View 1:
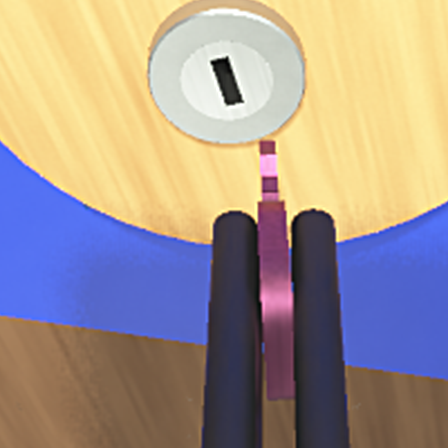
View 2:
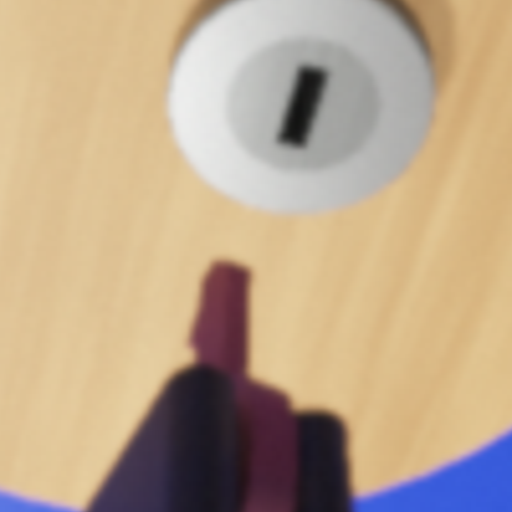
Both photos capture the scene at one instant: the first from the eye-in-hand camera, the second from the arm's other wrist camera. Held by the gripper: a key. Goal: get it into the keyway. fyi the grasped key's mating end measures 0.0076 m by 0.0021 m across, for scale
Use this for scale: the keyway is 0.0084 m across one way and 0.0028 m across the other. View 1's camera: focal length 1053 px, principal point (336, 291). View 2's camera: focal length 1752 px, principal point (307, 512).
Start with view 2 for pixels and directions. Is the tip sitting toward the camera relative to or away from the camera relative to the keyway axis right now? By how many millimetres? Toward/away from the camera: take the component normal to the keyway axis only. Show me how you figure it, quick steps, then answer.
View 2: tip at (219, 273), keyway at (302, 106)
View 1: tip at (267, 147), keyway at (227, 81)
Let g be the gap along the axis, d the offset away from view 2's camera, and s the offset to the right in view 2
s ≈ -7.2 mm
In view 2 it looks 12.4 mm out along the axis: 0.54 g + 0.84 d + 0.04 s = 12.4
In view 1 it looks 8.2 mm out along the axis: 0.56 g - 0.69 d + 0.46 s = 8.2
Solving: g = 21.9 mm, d = 1.1 mm
So: Away, 1.1 mm
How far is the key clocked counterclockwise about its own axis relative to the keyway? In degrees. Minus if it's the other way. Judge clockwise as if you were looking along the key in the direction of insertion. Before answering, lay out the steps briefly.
Across its tip, its midline runs from (207, 268) to (231, 278)
Matched to the keyway, that would run from (206, 270) to (232, 276)
So it's rolled about 13° clockwise
So: -13
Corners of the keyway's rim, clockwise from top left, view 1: (209, 60), (228, 55), (244, 102), (225, 106)
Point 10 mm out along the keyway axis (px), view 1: (226, 121)
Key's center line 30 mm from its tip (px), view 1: (276, 310)
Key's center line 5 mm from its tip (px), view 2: (217, 313)
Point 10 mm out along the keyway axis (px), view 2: (305, 173)
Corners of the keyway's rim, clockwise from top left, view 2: (299, 62), (331, 69), (305, 149), (274, 143)
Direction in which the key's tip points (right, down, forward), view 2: [0.00, -0.72, 0.70]
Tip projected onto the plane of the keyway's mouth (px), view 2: (220, 118)
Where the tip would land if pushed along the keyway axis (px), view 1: (265, 55)
